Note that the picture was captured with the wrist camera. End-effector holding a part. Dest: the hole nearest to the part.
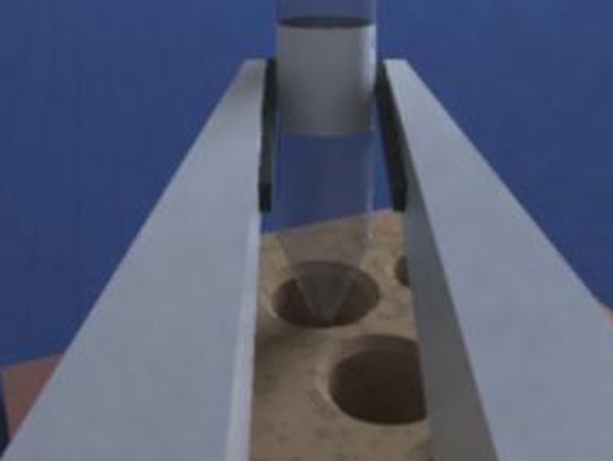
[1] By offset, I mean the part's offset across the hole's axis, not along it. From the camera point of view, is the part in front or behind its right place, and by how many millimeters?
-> In front, 7.6 mm
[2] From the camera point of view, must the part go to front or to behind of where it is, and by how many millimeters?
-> To behind, 7.6 mm
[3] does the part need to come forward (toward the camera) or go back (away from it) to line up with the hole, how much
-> back, 7.6 mm
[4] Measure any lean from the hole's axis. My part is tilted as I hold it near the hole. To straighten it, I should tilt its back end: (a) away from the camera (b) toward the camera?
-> b
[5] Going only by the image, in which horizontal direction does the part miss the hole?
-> Rightward
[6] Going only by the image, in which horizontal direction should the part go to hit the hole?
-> Leftward
